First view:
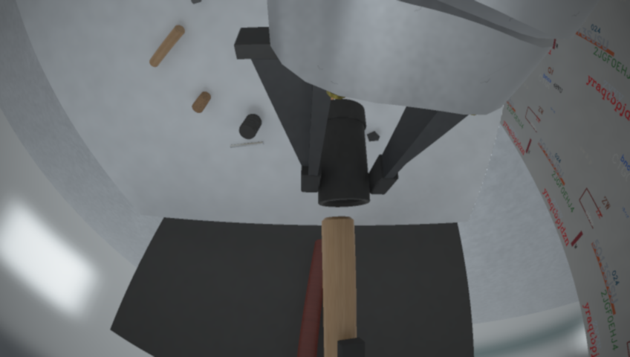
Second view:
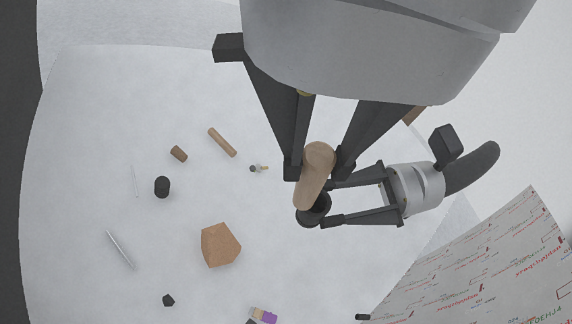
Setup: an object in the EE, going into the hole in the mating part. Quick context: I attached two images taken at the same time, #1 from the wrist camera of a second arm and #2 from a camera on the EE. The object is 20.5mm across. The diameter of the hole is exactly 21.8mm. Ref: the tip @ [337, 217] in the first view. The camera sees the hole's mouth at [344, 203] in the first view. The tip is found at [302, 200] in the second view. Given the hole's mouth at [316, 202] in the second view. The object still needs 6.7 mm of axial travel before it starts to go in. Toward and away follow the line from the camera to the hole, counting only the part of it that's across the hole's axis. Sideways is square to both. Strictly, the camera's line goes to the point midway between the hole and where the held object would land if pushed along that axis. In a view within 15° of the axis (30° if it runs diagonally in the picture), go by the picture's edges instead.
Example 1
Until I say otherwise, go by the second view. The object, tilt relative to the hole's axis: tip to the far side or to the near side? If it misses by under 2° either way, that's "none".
none

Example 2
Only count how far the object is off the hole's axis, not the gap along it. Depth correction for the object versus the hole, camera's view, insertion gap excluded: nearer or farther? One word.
farther

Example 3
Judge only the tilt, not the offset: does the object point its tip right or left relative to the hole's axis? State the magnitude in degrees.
0°

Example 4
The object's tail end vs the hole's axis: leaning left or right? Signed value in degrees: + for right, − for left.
0
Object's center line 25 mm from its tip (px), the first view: [338, 257]
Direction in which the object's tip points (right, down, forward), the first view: [-0.02, -0.96, 0.27]
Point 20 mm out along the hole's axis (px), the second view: [320, 196]
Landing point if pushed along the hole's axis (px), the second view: [302, 202]
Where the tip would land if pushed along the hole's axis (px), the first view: [337, 207]
